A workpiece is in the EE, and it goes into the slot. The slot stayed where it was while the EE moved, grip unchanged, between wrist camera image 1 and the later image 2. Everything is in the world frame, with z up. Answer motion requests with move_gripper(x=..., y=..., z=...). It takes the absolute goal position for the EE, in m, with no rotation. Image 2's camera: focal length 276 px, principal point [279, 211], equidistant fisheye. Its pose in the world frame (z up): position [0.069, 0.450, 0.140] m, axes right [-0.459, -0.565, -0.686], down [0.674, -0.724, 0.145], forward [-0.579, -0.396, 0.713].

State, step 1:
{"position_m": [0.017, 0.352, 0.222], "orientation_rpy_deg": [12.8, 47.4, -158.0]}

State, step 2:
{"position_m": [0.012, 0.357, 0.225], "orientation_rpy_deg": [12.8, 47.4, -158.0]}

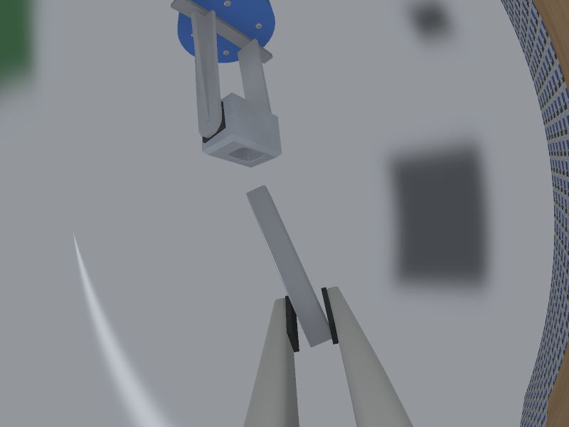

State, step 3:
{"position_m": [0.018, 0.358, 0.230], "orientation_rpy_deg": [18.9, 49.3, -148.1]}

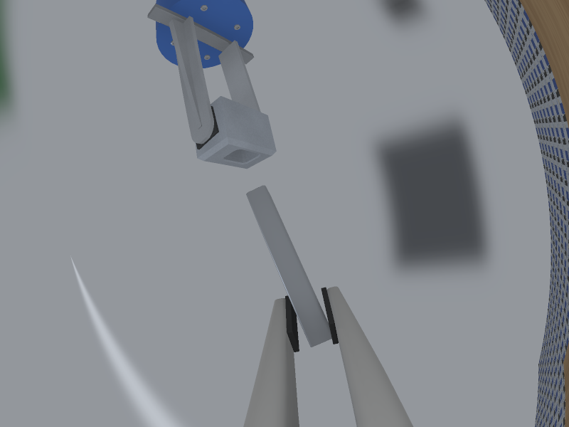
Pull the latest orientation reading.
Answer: [18.9, 49.3, -148.1]
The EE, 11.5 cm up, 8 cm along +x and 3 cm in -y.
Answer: move_gripper(x=0.098, y=0.328, z=0.345)
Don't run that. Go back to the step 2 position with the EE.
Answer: move_gripper(x=0.012, y=0.357, z=0.225)
